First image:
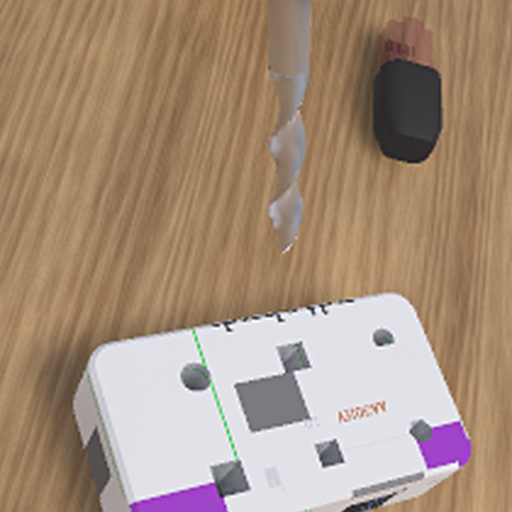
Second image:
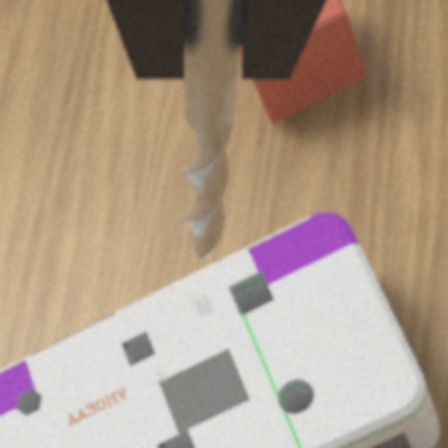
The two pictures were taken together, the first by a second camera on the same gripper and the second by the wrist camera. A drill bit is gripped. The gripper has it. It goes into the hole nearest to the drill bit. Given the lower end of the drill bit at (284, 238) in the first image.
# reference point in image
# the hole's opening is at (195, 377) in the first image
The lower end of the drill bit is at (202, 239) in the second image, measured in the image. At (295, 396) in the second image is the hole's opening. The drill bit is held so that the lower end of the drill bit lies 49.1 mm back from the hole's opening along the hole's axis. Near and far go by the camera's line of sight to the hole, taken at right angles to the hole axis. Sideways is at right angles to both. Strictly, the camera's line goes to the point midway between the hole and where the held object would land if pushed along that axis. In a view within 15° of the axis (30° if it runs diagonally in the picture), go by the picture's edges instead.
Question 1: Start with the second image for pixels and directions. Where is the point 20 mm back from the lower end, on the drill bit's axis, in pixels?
(206, 164)
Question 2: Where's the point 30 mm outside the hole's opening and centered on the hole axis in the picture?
(244, 310)
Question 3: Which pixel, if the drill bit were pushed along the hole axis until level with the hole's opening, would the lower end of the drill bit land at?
(295, 396)
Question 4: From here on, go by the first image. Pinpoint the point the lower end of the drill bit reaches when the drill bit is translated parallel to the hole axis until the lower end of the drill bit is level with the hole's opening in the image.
(195, 377)
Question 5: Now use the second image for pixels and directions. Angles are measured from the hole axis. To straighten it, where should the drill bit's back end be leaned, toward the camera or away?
It should be leaned away from the camera.
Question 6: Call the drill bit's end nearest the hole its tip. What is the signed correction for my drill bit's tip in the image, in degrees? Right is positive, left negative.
12°
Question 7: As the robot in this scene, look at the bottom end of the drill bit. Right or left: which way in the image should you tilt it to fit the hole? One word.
right
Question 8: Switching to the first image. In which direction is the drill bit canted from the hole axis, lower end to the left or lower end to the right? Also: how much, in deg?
18° right
